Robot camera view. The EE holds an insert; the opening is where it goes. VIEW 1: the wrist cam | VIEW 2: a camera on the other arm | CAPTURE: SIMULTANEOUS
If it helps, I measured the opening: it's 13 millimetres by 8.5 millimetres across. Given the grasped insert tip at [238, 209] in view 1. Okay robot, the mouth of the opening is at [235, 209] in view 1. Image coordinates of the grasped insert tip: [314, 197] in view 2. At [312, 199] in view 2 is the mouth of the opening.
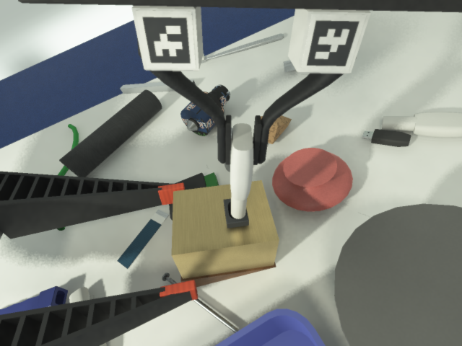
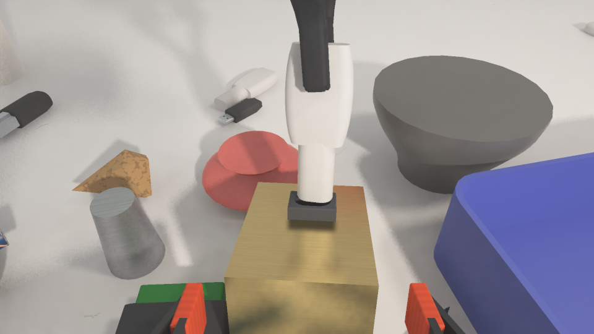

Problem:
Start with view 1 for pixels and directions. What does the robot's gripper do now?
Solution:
Swing the insert's rear end 2.9° left, pivoting on its tip. Twist it 7.6° counterclockwise, as seen from its rear end. Shift the insert 1 mm left and 1 mm away from the camera. Then slide it straight in.

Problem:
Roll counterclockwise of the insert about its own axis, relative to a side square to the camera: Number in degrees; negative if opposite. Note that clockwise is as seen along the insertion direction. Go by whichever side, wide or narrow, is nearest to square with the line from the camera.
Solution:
4.1
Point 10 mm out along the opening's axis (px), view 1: [235, 198]
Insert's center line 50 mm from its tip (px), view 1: [242, 141]
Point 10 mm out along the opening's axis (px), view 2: [313, 174]
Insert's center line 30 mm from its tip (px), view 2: [318, 115]
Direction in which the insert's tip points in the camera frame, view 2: [-0.02, 0.92, 0.39]
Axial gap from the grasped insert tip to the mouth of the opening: 0 mm
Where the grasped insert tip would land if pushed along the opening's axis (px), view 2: [314, 197]
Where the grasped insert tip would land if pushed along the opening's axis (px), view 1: [238, 210]
